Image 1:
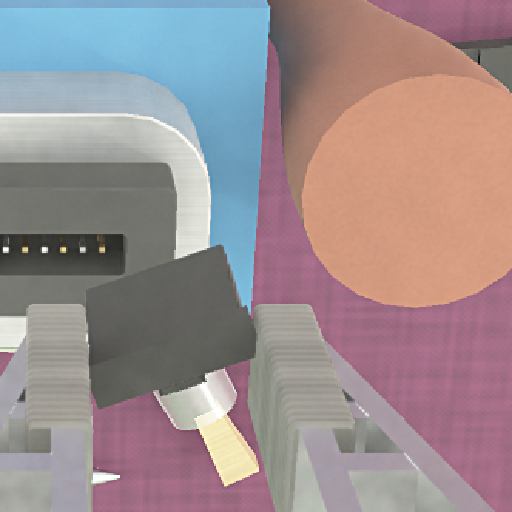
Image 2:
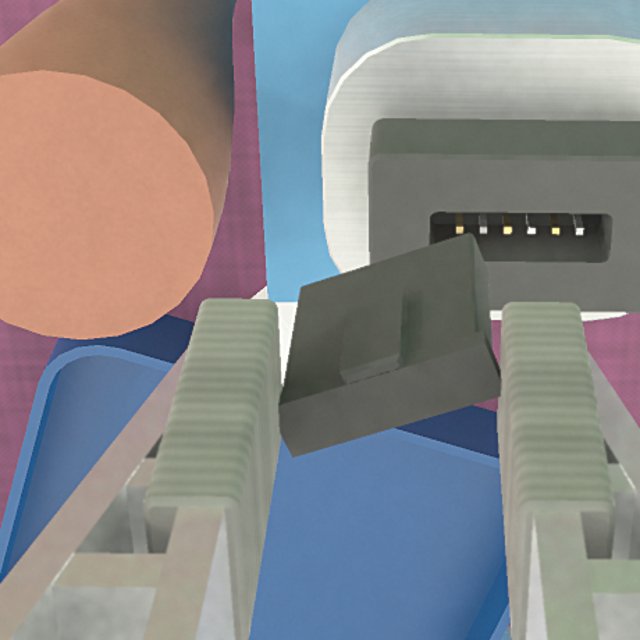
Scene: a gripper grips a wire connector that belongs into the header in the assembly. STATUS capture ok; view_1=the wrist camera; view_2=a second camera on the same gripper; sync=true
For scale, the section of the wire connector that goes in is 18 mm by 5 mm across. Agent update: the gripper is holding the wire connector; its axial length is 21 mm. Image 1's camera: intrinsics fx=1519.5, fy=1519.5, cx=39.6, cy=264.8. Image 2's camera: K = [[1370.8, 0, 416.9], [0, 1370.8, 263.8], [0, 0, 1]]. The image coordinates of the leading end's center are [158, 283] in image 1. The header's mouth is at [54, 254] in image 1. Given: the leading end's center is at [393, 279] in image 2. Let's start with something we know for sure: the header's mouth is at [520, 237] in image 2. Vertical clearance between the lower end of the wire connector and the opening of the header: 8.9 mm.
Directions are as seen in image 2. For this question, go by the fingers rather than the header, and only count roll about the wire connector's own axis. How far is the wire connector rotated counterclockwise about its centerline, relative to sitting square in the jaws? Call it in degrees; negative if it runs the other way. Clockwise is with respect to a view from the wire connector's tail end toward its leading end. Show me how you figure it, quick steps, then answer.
Across its leading end, its midline runs from [308, 306] to [480, 251]
Square in the fingers, that would run from [301, 278] to [485, 280]
So it's rolled about 21° counterclockwise
Answer: 21
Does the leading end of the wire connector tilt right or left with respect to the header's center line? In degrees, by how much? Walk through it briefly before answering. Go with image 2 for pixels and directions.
Leading end at [393, 279]
20 mm back along its center line: [386, 397]
If it were straight, that would be at [387, 397]
The difference has a component of 0.5 px left
At about 11.78 px/mm, that's 0.5 / 11.78 = 0.0 mm
Its tail end leans asin(0.0 / 20) = 0° that way
Answer: 0 degrees
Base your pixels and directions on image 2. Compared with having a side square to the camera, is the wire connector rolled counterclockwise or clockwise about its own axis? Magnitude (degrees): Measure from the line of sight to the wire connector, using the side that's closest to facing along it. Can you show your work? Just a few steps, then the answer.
Across its leading end, its midline runs from [308, 306] to [480, 251]
Square to the camera, that would run from [301, 274] to [485, 284]
So it's rolled about 24° counterclockwise
Answer: 24 degrees counterclockwise
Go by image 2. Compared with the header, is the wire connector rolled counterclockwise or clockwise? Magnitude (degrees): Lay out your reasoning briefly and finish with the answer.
Across its leading end, its midline runs from [308, 306] to [480, 251]
Matched to the header, that would run from [301, 278] to [485, 280]
So it's rolled about 21° counterclockwise
Answer: 21 degrees counterclockwise
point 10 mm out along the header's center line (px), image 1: [54, 287]
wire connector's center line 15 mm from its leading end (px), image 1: [168, 338]
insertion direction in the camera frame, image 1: [0.00, -0.41, 0.91]
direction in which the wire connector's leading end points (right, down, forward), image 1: [0.00, -0.41, 0.91]
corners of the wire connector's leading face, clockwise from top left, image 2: [298, 285], [472, 230], [489, 273], [317, 326]
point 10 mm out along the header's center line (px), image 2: [525, 286]
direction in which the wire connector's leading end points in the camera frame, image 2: [0.01, -0.49, 0.87]
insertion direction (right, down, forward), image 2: [0.01, -0.49, 0.87]
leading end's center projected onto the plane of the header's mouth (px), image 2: [395, 236]
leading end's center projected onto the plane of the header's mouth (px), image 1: [153, 254]
